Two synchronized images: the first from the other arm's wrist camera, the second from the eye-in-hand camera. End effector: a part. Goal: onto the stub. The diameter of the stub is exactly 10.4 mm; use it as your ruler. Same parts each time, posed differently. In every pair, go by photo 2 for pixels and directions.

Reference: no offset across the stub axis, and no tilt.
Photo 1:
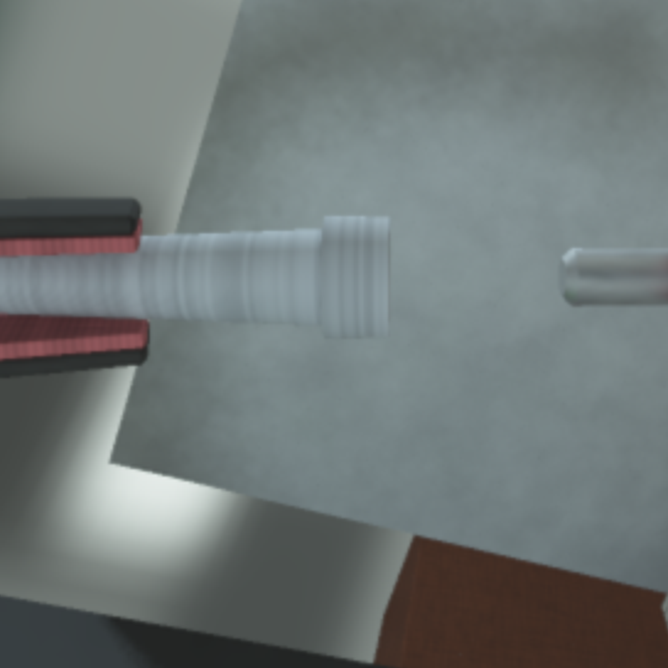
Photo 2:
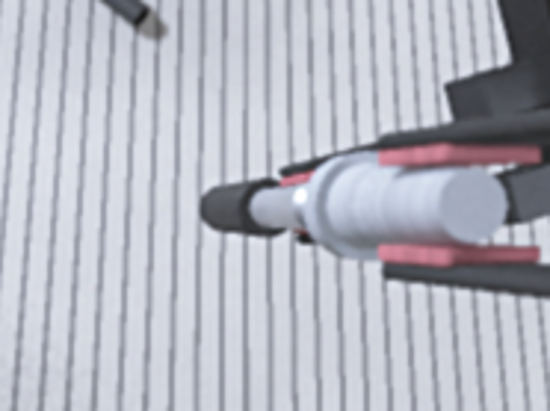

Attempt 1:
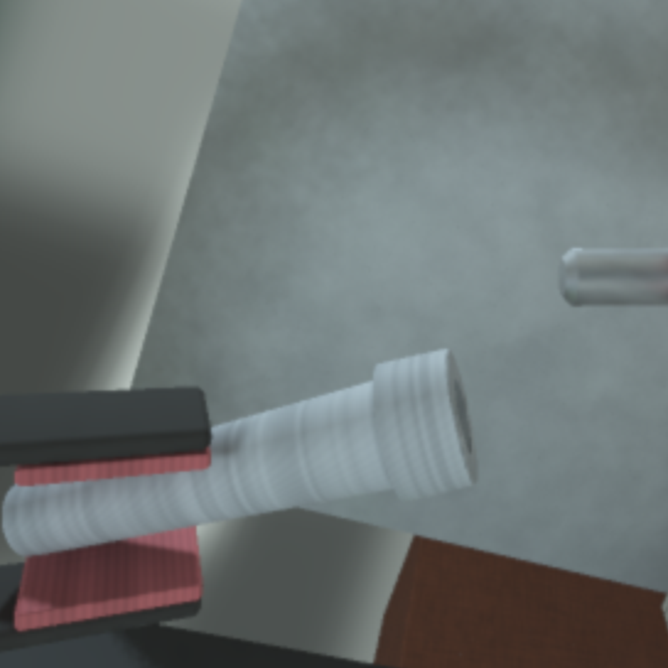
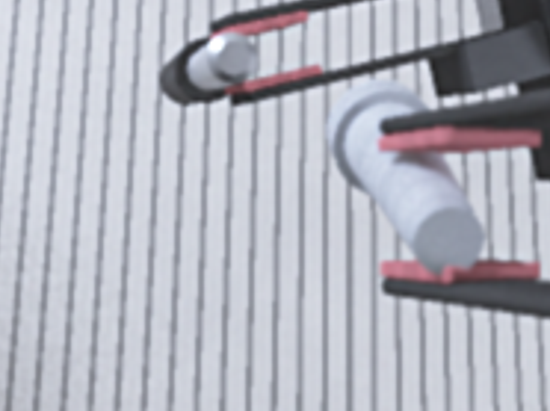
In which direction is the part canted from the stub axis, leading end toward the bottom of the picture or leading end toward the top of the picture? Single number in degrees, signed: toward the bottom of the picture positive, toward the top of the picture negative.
-14
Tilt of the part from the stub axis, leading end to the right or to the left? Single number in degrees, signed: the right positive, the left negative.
5
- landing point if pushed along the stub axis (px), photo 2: x=355, y=129
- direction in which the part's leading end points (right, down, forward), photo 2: [-0.16, -0.31, 0.94]
